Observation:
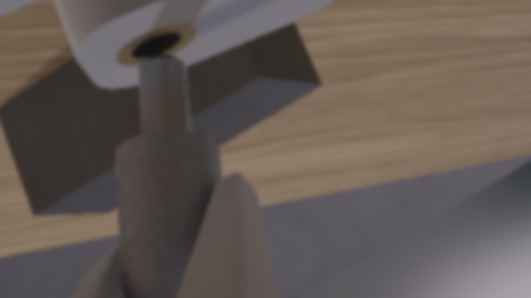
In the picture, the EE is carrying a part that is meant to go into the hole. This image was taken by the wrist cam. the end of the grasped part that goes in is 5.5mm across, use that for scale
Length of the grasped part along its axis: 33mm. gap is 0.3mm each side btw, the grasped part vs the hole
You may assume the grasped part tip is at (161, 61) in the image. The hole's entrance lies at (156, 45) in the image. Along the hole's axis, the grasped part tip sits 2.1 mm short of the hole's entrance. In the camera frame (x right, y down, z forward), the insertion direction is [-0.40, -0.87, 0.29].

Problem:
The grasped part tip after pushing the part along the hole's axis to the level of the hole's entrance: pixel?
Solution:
(155, 45)
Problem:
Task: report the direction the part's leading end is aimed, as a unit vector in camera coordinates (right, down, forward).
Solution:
[-0.12, -0.90, 0.42]
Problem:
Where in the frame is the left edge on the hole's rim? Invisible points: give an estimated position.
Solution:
(131, 55)
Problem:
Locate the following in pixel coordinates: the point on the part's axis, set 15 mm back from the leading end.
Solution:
(169, 184)
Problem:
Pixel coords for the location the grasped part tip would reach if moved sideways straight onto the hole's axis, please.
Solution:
(163, 60)
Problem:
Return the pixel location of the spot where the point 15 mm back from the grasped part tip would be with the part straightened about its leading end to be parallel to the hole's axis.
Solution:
(209, 178)
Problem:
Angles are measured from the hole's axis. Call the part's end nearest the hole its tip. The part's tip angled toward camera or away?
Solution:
away
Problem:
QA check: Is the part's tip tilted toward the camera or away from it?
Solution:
The tip is tilted 7° away from the camera.
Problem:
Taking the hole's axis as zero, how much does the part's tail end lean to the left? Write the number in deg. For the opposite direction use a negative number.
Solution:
16
